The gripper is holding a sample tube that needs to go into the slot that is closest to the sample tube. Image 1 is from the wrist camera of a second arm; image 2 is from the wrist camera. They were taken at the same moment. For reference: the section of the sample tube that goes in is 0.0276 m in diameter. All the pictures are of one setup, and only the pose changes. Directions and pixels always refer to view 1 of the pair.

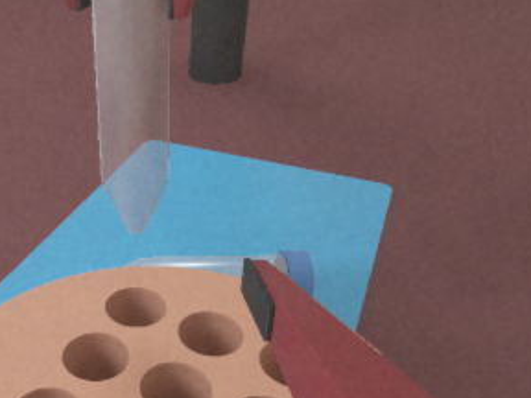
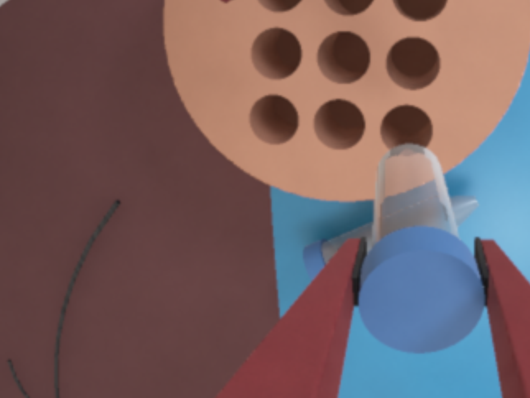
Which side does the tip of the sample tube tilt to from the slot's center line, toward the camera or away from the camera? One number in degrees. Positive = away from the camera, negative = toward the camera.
-4
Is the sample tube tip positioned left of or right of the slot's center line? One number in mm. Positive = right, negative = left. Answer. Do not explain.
-0.3

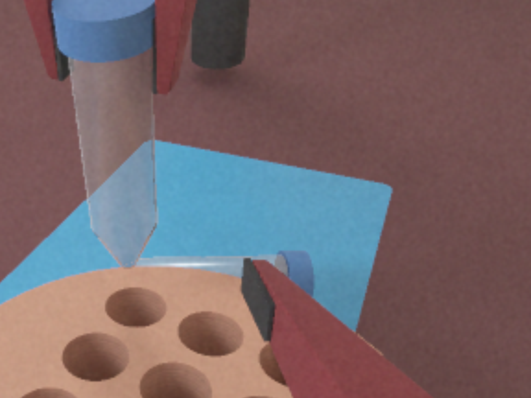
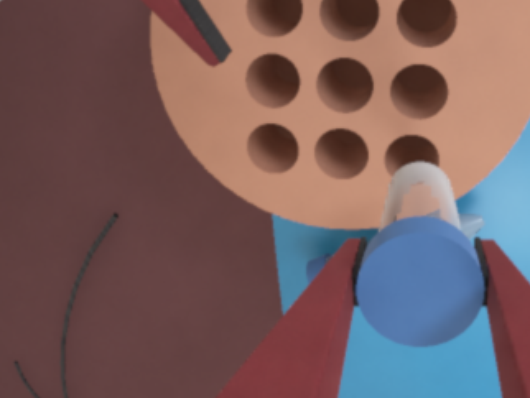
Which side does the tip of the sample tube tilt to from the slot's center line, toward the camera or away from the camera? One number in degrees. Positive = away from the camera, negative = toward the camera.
9
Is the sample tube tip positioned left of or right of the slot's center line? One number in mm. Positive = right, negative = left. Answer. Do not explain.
-3.8

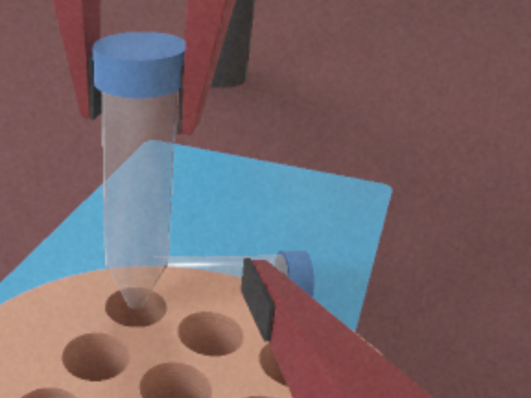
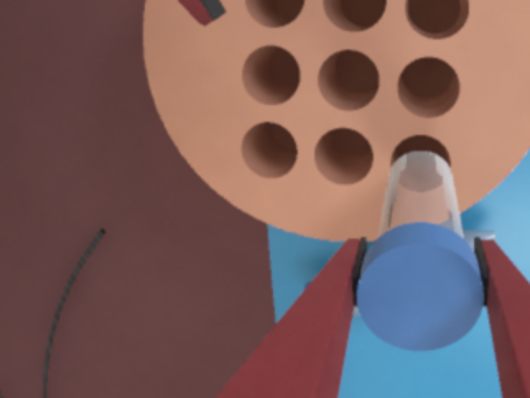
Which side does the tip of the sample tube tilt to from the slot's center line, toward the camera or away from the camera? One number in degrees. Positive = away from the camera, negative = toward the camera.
0
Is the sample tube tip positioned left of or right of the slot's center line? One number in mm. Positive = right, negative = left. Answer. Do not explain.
0.0

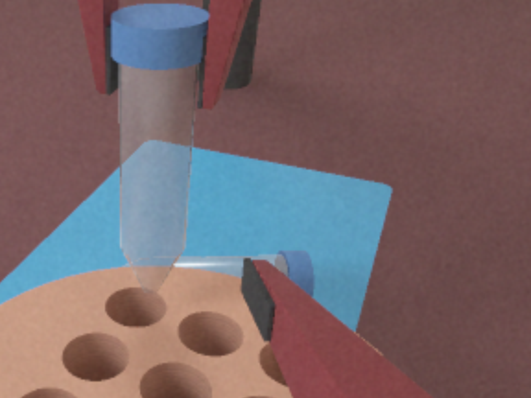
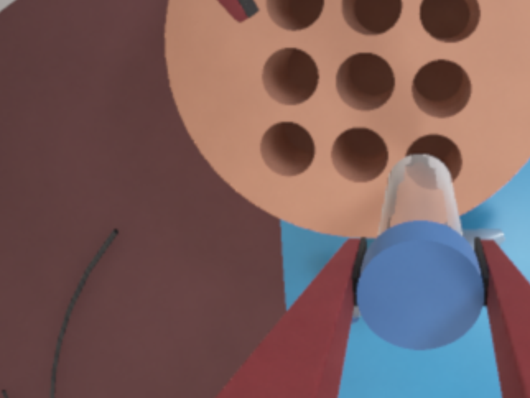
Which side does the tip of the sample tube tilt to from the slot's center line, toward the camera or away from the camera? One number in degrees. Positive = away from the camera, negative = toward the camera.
0
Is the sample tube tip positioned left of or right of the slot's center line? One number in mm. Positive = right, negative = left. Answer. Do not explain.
6.5
